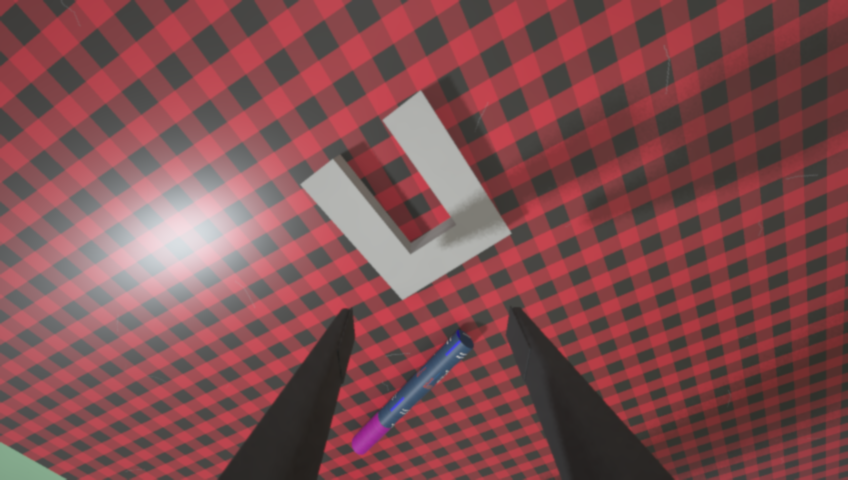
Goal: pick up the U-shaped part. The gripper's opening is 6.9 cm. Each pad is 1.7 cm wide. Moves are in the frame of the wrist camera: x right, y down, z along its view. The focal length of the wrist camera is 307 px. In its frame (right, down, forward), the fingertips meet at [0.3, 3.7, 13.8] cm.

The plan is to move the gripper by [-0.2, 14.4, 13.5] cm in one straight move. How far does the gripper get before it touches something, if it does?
About 15.2 cm
